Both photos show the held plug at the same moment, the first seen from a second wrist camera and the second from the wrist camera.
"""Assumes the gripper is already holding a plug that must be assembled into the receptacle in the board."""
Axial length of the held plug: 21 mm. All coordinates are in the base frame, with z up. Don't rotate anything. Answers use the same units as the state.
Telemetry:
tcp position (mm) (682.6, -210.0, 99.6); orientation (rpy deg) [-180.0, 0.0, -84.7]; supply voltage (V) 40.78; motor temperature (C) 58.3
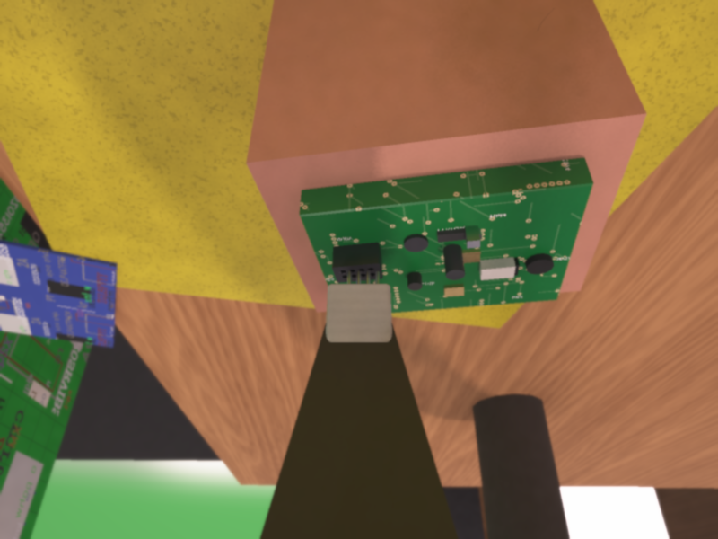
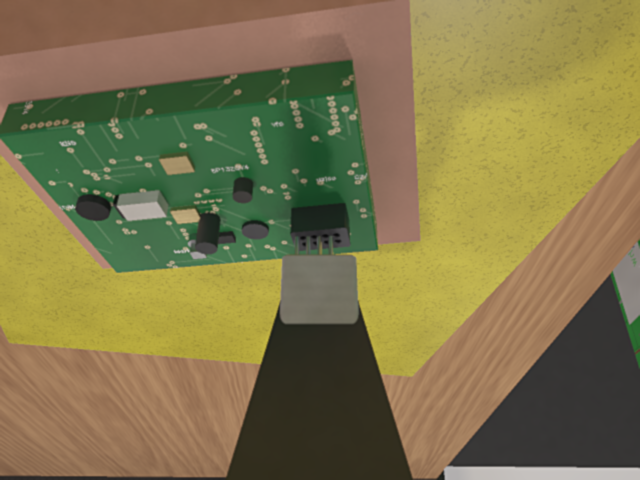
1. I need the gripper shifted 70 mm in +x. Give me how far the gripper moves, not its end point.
(70.0, 0.0, 0.0)
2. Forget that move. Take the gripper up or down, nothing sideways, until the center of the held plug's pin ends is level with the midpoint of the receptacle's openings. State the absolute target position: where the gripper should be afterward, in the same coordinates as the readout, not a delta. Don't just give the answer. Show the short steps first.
Now at (682.6, -210.0, 99.6)
Move by (0.0, 0.0, -0.3)
x: 682.6 + 0.0 = 682.6
y: -210.0 + 0.0 = -210.0
z: 99.6 - 0.3 = 99.3
=> (682.6, -210.0, 99.3)
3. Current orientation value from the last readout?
[-180.0, 0.0, -84.7]
